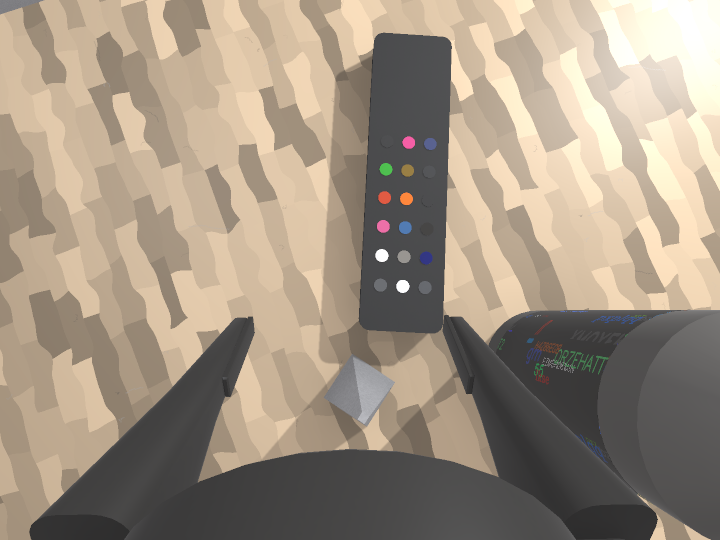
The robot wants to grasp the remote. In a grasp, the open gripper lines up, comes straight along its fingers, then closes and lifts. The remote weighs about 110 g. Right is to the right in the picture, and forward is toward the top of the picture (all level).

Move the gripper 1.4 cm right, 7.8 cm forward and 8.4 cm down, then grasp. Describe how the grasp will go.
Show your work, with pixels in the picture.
Open fingertips: (315, 181) and (430, 182)
Their height above the table: 0.9 cm
Way in: a finger hits the remote at (435, 192).
Answer: A finger hits the remote on the way in.
